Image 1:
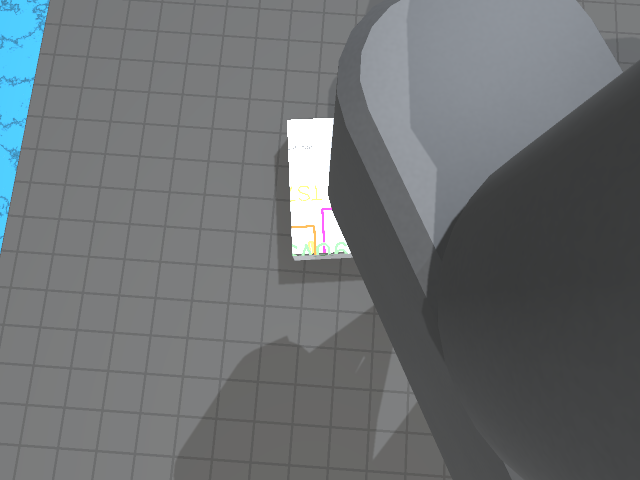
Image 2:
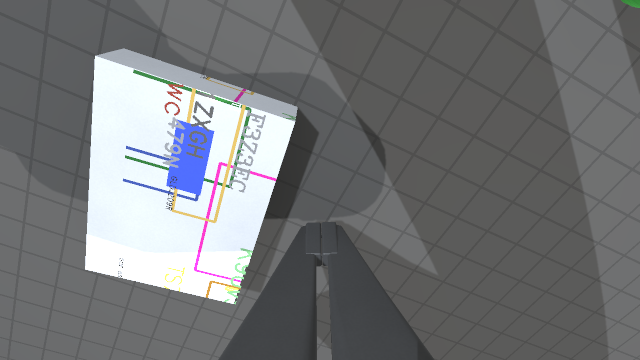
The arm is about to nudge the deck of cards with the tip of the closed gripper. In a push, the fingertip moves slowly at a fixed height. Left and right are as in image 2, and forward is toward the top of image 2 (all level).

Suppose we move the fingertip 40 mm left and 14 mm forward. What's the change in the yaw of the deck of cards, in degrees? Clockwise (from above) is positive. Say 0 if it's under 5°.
0
